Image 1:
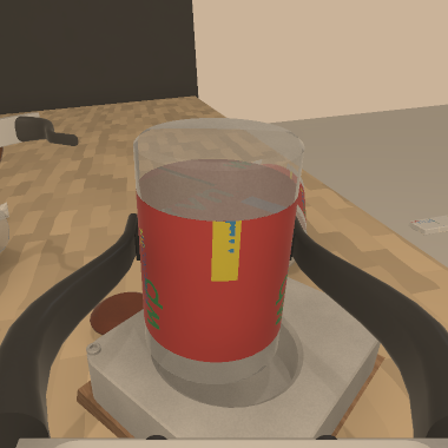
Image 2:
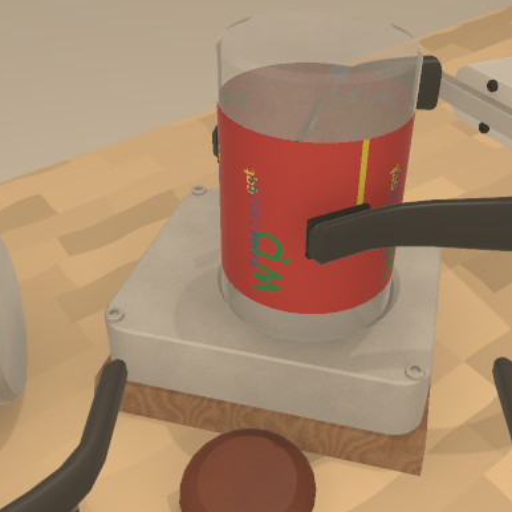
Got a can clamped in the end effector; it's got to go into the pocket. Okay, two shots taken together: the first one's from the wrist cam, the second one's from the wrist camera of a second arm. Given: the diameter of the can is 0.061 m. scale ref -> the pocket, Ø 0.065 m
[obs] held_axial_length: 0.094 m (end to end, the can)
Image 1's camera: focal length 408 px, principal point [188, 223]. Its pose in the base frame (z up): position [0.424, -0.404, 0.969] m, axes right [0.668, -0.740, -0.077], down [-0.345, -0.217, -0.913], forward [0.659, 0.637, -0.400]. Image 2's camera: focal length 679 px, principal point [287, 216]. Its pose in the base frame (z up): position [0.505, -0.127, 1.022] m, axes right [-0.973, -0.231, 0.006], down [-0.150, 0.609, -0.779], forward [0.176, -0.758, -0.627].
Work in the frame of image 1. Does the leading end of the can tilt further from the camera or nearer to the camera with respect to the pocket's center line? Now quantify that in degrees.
0 degrees
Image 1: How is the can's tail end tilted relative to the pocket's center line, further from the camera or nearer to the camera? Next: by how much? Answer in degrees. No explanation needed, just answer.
0 degrees
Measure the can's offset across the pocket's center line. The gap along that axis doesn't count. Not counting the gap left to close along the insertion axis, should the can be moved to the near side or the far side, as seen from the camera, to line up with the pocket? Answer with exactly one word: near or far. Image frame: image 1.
near
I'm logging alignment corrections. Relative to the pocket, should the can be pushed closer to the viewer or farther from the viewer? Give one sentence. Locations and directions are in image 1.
It should be pushed closer to the viewer.
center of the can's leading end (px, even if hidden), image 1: [211, 334]
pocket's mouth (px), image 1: [225, 342]
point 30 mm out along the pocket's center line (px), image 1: [228, 289]
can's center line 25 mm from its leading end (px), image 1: [212, 291]
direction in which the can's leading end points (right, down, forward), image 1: [0.00, 0.89, 0.46]
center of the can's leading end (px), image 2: [305, 288]
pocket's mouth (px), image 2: [308, 275]
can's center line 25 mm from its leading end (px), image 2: [308, 232]
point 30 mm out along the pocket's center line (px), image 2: [312, 208]
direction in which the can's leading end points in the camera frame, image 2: [-0.03, 0.84, 0.55]
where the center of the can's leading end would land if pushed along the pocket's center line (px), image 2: [305, 288]
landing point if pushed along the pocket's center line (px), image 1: [211, 334]
